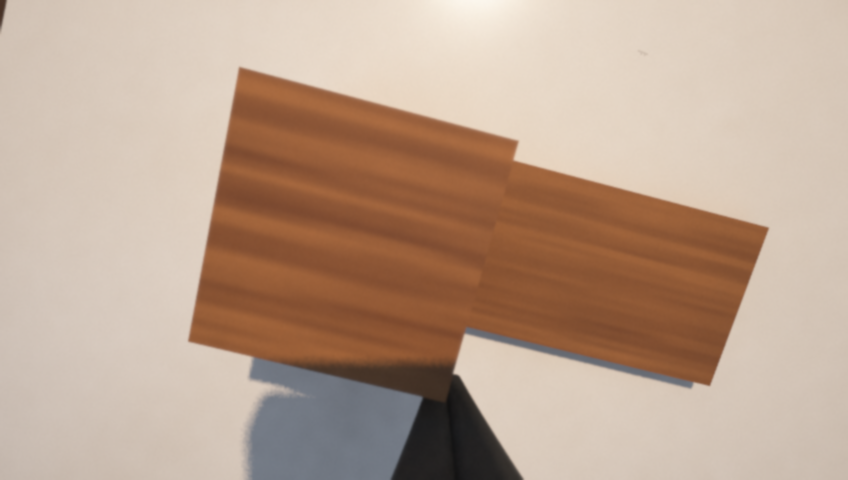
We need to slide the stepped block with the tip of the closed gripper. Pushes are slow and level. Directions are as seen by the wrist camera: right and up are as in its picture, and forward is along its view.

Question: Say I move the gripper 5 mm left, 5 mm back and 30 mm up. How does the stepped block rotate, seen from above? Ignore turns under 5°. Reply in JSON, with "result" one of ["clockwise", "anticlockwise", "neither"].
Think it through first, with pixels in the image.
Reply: The push goes from (444, 395) to (429, 295).
In the image, it goes mostly up.
The center of mass is at (421, 236). Projected to the push's height, it's at (421, 242).
The push's line passes through the center of mass.
Pushing up, through the center of mass, slides it with almost no turn.
Answer: {"result": "neither"}
